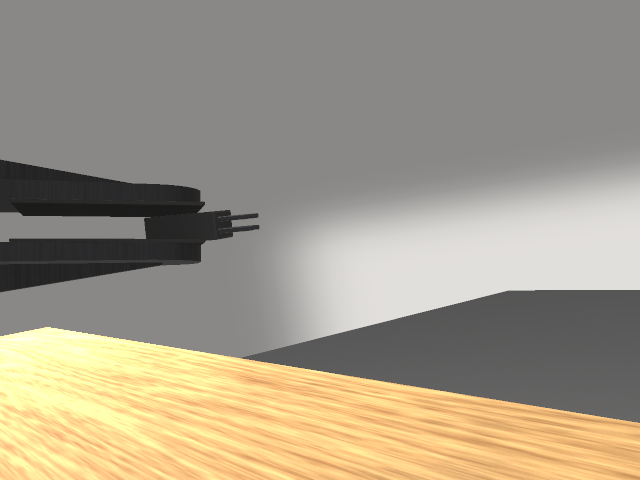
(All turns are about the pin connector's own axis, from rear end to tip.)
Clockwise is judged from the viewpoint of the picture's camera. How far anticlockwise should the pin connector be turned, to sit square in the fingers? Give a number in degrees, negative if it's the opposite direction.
-8
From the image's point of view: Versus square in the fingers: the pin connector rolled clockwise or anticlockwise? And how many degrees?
8° anticlockwise
